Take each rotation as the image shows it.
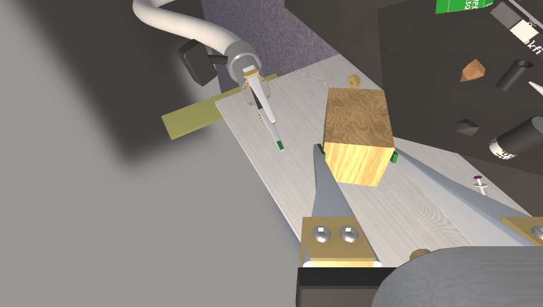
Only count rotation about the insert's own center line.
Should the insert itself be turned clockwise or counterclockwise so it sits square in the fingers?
Clockwise
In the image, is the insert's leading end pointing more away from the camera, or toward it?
Away
